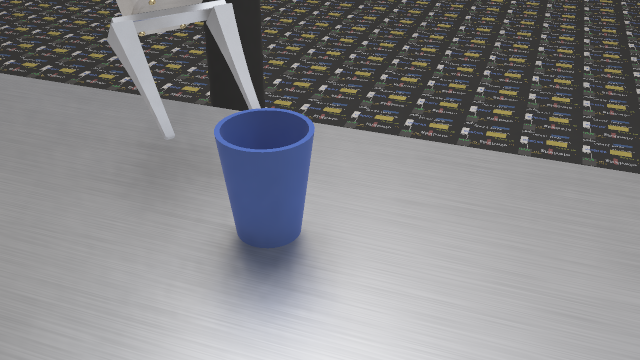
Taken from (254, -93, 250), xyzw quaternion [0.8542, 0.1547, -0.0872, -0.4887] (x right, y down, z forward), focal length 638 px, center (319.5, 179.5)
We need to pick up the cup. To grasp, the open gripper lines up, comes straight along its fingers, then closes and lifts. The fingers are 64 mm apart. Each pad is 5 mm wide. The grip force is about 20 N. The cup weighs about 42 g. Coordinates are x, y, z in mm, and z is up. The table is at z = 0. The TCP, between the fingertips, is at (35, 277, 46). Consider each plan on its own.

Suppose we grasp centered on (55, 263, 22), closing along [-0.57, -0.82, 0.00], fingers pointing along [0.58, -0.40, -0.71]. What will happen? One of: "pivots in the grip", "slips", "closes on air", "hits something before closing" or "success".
closes on air

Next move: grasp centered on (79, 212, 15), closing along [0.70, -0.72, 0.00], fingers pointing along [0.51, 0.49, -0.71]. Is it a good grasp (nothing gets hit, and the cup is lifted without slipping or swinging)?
No

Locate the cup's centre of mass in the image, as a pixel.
(267, 183)
